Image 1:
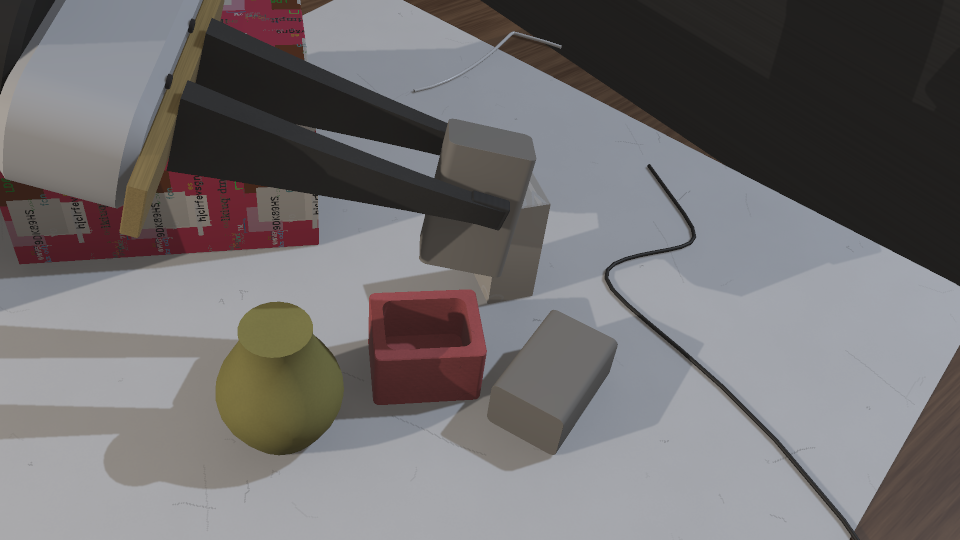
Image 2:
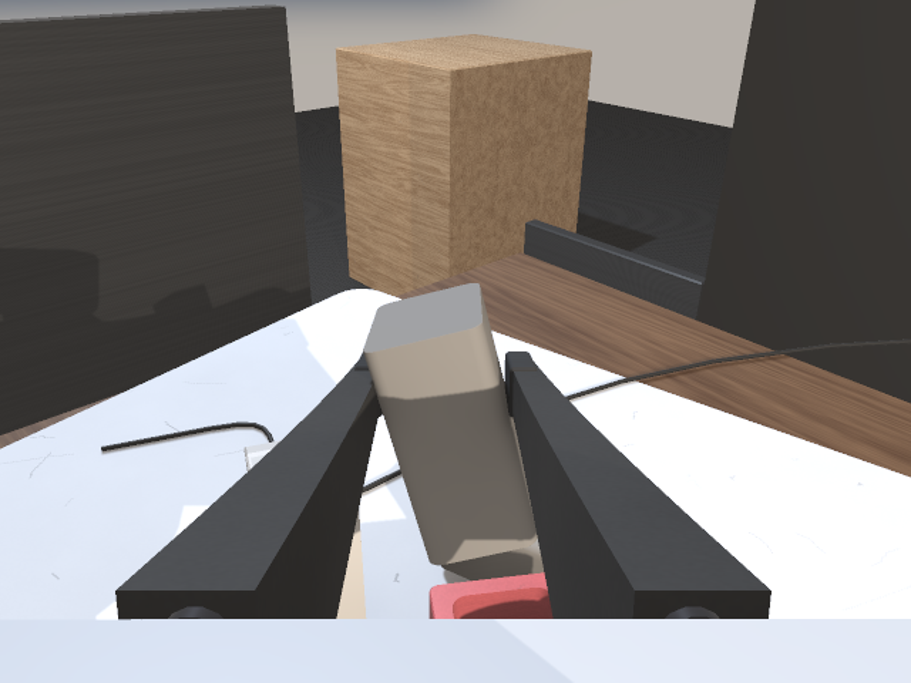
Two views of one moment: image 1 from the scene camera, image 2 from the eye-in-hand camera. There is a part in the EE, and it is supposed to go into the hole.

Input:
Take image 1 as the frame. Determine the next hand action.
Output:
Swing the part's tail end 8° to the left and 15° nearer to the camera, pivoting on its bottom. Twist it 9° anticlockwise, as seen from its tail end. Shift the part 10.4 mm to the left and 9.1 mm nearer to the camera. Then slide it straight in.
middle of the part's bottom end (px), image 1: (460, 255)
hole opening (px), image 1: (427, 323)
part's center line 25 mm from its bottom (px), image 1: (475, 199)
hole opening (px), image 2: (515, 646)
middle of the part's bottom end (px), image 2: (481, 514)
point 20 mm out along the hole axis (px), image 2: (520, 585)
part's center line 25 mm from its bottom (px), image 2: (455, 420)
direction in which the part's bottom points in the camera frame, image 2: [0.25, 0.91, 0.33]
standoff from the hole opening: 31.7 mm
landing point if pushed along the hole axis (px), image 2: (478, 611)
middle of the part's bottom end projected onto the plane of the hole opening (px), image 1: (453, 309)
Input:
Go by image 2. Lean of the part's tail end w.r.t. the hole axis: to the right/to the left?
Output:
left
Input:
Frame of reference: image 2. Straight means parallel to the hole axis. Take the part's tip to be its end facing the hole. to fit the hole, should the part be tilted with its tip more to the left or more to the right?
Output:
left
